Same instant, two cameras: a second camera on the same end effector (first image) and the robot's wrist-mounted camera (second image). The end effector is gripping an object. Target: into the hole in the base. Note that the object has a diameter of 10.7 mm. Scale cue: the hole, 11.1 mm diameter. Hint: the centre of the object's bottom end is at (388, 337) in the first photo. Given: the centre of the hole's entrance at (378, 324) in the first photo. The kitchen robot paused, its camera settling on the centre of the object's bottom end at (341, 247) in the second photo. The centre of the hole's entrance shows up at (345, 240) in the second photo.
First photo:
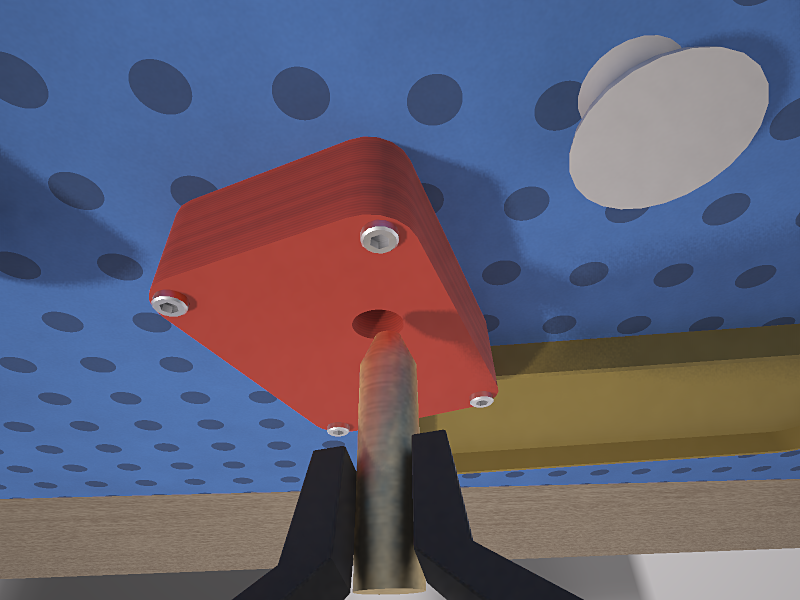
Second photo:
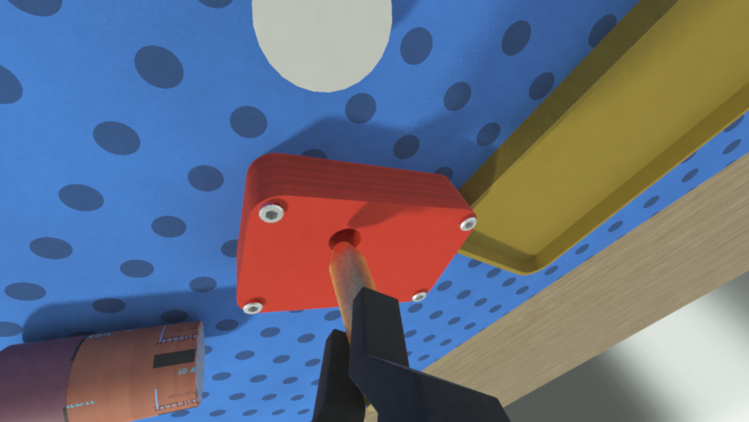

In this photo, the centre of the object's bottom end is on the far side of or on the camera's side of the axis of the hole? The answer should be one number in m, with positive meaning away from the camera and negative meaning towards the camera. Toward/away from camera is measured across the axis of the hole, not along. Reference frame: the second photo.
-0.0051

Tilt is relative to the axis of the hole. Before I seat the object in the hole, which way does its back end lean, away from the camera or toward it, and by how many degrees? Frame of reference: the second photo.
Away from the camera, by 2.8 degrees.

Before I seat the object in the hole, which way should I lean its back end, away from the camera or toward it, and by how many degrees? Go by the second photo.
Toward the camera, by 2.8 degrees.
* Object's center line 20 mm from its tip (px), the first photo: (388, 437)
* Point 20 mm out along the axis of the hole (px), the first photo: (379, 413)
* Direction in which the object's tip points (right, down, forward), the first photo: [-0.02, -0.81, 0.58]
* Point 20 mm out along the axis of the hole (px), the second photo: (361, 291)
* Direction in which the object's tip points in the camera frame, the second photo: [-0.31, -0.68, 0.66]
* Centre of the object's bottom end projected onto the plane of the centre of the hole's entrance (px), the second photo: (337, 232)
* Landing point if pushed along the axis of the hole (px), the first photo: (387, 311)

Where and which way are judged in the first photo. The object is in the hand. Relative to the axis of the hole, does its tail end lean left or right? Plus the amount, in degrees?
1.4° left

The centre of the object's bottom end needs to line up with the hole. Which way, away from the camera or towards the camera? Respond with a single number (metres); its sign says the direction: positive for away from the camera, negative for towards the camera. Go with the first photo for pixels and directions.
0.0049

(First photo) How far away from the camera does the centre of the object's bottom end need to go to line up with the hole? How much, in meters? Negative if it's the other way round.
0.0049
